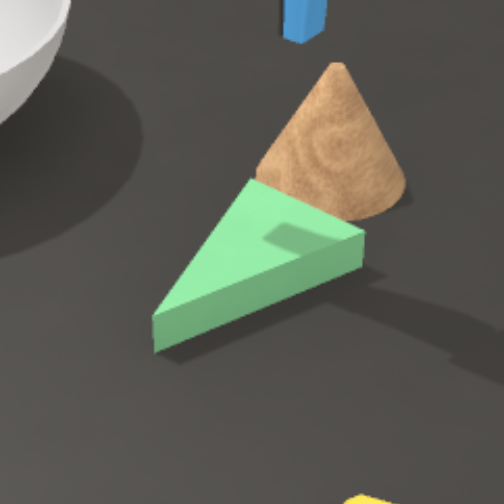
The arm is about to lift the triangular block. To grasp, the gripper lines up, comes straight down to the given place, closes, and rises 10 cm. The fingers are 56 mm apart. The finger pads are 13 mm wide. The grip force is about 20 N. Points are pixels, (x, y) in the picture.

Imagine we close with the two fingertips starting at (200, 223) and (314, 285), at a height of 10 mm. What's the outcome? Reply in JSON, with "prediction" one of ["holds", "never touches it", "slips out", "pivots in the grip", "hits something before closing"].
{"prediction": "holds"}
